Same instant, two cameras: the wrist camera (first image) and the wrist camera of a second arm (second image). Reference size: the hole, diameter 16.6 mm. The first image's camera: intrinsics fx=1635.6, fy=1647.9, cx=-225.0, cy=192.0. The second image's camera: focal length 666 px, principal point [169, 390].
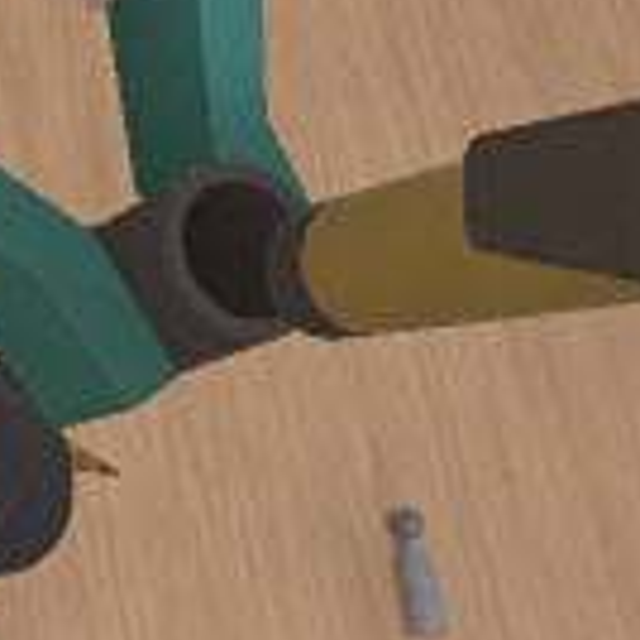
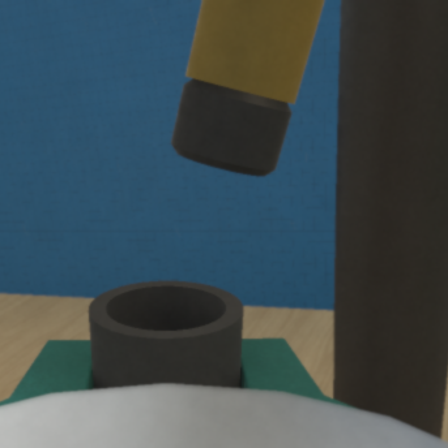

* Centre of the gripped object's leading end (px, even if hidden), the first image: [324, 272]
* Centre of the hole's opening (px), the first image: [245, 249]
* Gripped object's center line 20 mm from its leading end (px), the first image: [431, 250]
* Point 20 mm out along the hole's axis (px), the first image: [357, 197]
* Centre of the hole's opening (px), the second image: [165, 306]
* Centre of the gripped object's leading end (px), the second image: [221, 163]
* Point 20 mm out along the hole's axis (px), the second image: [164, 154]
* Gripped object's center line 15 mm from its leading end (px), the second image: [253, 37]
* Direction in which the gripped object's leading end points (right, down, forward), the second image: [-0.23, 0.87, 0.43]
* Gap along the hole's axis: 18.1 mm
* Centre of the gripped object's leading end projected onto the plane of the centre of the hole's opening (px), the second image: [217, 294]
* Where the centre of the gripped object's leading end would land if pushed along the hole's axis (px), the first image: [223, 313]
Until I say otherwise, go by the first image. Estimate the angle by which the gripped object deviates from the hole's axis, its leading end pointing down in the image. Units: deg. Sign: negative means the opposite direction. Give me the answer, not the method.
-5
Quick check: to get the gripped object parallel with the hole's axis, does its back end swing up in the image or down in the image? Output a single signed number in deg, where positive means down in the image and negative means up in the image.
-5
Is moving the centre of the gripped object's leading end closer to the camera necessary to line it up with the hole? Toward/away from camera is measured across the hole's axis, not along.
No
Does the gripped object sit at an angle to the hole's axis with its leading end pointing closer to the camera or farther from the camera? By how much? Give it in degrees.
Farther, 13°
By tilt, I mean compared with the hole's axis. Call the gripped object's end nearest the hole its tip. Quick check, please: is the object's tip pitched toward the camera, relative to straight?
No
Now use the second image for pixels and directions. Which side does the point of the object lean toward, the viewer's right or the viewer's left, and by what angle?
The viewer's left, 13°
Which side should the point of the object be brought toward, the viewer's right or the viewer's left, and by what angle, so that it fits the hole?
The viewer's right, 13°
